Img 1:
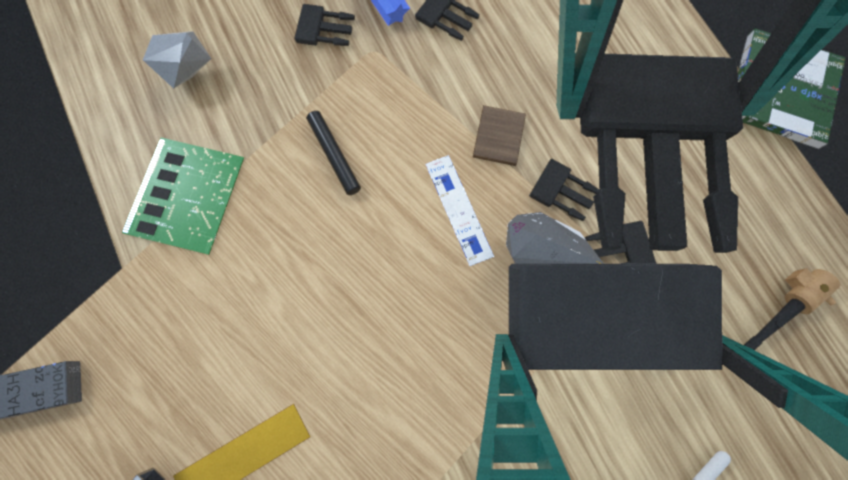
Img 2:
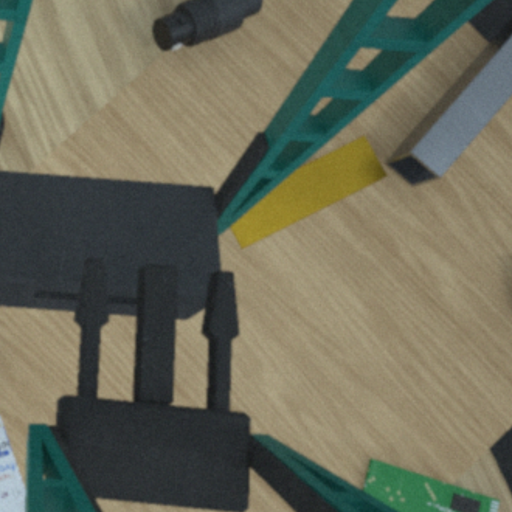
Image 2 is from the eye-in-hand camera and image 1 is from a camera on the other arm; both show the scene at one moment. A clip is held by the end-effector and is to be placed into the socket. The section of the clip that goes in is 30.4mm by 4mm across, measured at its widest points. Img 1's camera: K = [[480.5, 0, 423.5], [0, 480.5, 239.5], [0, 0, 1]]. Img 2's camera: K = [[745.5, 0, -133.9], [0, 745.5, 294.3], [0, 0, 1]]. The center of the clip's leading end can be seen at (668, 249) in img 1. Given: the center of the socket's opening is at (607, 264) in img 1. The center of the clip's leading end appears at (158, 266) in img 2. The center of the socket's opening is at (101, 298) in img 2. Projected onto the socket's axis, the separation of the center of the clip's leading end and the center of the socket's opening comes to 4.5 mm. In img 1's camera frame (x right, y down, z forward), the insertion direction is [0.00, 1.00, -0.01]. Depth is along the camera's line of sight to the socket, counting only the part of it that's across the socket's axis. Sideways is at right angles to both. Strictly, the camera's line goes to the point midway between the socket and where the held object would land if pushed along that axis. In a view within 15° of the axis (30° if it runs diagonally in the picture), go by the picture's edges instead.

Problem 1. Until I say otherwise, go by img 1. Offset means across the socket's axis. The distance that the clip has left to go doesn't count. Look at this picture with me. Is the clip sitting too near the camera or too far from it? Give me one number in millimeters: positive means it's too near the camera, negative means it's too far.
+30.5 mm

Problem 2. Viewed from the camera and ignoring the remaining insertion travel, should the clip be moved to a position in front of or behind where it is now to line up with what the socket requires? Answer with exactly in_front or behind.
behind

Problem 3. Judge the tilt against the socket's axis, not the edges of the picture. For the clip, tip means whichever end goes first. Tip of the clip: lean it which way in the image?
Left

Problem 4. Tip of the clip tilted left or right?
Right

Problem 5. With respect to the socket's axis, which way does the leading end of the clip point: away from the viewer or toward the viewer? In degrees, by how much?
Toward, 9.7°

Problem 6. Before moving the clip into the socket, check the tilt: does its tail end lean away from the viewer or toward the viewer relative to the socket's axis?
Away

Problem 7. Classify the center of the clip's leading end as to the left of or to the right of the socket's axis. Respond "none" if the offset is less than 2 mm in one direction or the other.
Right

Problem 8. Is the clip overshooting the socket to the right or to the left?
right
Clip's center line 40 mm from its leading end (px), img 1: (656, 77)
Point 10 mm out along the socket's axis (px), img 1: (607, 229)
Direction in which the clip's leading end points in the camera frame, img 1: [-0.03, 0.98, -0.18]
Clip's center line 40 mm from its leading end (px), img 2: (149, 480)
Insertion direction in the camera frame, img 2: [0.07, -0.95, 0.32]
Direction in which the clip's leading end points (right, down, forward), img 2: [0.10, -0.98, 0.15]
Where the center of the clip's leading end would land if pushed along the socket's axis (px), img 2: (156, 244)
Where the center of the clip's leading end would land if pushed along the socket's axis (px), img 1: (668, 270)

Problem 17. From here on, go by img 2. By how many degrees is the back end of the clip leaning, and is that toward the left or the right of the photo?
4.9°, toward the left.

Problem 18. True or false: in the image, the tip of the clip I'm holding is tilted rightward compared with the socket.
True
